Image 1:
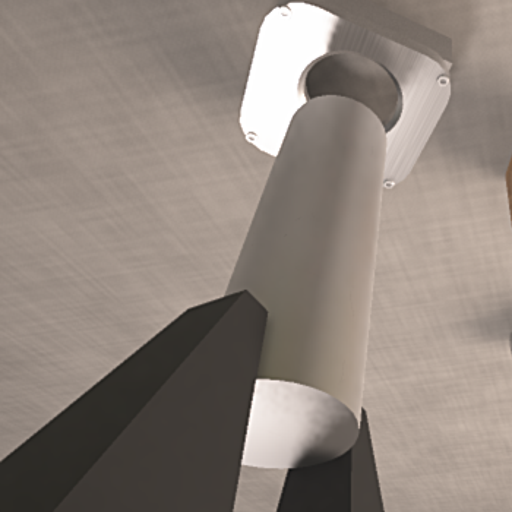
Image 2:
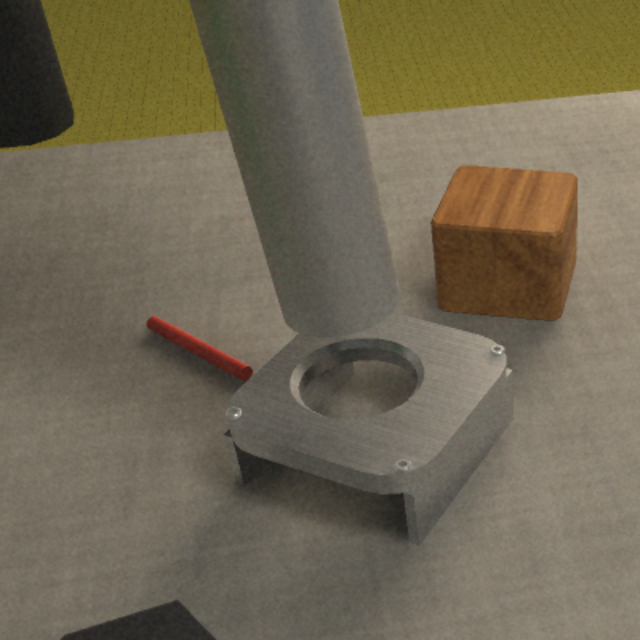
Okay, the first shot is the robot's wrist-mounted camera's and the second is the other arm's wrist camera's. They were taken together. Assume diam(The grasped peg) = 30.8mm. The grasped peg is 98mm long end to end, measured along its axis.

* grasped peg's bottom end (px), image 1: x=337, y=140
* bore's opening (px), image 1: x=350, y=99
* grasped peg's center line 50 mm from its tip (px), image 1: x=313, y=246
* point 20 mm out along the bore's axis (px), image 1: x=343, y=133
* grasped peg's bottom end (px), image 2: x=342, y=304
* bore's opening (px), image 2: x=357, y=376
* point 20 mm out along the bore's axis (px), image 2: x=348, y=316
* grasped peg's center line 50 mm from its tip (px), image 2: x=295, y=122
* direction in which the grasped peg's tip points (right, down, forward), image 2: [0.09, 0.78, 0.62]
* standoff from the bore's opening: 24.7 mm
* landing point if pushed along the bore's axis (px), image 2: x=353, y=378
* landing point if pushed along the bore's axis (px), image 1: x=347, y=97

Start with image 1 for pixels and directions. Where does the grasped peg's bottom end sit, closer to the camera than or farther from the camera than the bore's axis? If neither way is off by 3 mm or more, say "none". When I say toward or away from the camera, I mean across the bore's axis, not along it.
none

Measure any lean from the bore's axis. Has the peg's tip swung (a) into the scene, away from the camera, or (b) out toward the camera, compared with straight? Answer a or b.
a

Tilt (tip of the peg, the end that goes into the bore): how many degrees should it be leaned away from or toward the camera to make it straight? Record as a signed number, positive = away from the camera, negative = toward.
-5°
